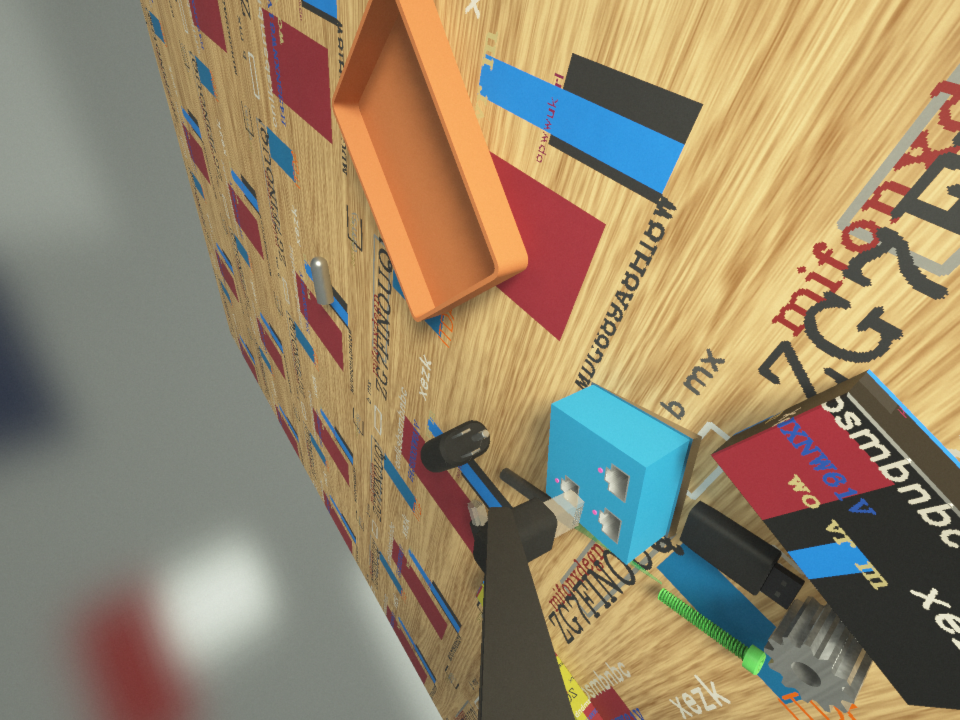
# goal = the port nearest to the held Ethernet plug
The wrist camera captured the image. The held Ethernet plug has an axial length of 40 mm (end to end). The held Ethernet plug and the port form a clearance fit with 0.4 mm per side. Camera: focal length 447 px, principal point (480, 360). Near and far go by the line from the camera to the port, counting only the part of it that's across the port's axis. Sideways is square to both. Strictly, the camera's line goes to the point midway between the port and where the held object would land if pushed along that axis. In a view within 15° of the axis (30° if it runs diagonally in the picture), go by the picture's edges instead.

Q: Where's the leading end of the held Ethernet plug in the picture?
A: (575, 507)

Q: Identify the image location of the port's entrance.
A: (618, 483)

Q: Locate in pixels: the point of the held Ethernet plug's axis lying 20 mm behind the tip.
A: (532, 529)

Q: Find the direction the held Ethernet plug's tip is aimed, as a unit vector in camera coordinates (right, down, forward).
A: [0.83, -0.19, 0.52]

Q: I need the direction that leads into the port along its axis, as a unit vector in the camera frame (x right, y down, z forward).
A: [0.82, -0.29, 0.48]

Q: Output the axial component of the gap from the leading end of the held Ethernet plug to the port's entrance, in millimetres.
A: 20.4

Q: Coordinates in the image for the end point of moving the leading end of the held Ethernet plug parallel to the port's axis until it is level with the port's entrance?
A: (614, 482)

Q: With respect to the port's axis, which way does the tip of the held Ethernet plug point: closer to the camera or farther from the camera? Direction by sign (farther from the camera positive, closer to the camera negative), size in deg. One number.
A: 5.0

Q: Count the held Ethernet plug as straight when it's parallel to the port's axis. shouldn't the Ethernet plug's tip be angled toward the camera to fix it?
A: yes

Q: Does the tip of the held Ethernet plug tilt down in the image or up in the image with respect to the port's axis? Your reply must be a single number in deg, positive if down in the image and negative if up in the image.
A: 4.0

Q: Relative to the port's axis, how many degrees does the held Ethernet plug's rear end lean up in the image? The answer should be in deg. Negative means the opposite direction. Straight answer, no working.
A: 4.0

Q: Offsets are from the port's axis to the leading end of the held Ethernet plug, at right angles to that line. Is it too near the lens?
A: No

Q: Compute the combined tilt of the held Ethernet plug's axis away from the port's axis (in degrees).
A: 6.4
